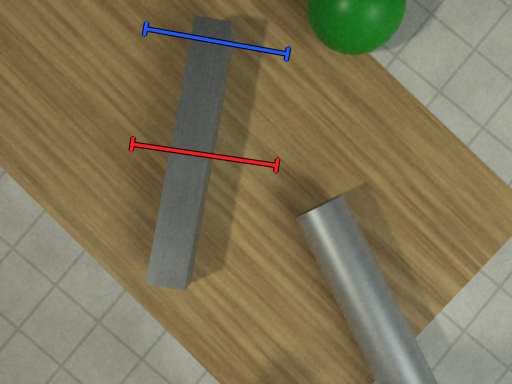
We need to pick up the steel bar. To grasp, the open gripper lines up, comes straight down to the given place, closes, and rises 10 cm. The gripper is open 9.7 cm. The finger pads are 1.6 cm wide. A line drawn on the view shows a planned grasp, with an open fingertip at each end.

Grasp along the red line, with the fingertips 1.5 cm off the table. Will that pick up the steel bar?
Yes.
